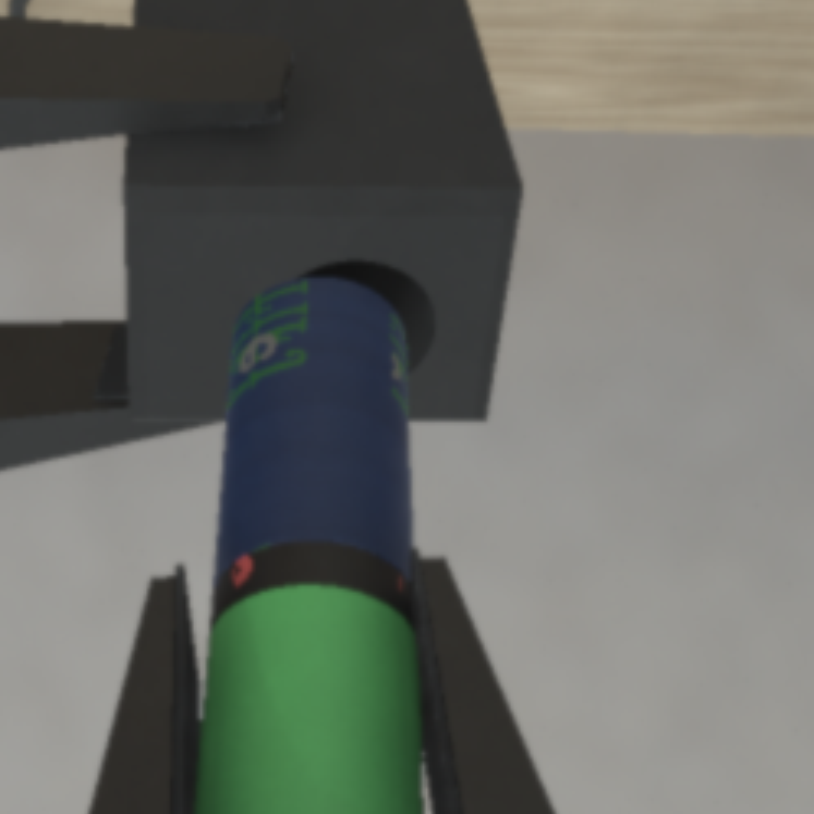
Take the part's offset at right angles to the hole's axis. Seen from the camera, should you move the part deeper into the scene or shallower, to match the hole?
Deeper

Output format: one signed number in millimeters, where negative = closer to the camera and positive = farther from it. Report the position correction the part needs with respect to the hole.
14

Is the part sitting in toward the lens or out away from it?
in

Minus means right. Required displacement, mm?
-4 mm

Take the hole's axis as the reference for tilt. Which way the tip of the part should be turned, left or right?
It should be turned to the left.

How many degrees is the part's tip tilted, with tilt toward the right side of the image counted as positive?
5°

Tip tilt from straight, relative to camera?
3° toward the camera.

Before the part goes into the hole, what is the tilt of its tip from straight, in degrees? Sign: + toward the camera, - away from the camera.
+3°
